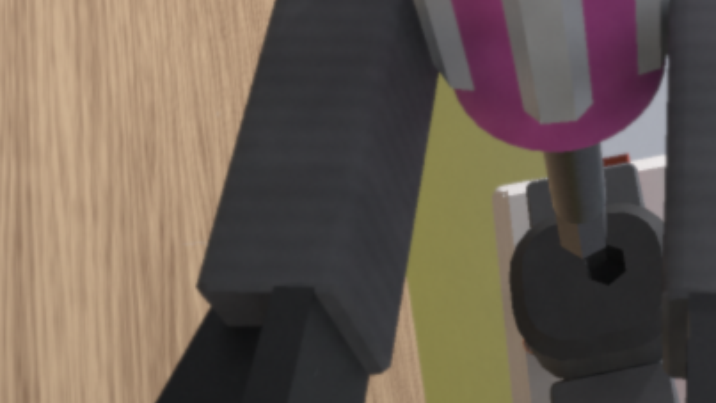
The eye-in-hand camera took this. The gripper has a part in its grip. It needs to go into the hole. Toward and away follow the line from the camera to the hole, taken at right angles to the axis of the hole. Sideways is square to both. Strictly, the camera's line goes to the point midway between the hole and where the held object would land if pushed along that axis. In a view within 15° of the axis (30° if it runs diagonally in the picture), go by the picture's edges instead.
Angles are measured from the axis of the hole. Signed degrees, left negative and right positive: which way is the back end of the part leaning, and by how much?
+5°
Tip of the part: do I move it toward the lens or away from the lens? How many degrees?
Away from the lens, 4°
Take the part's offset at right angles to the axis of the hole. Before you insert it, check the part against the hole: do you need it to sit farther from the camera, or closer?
Farther
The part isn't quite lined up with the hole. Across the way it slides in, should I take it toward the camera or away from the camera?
away
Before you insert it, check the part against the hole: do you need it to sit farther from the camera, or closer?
Farther
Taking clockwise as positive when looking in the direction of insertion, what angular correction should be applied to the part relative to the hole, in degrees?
-11°
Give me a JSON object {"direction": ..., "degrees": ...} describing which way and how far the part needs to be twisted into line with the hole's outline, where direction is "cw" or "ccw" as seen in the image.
{"direction": "ccw", "degrees": 11}
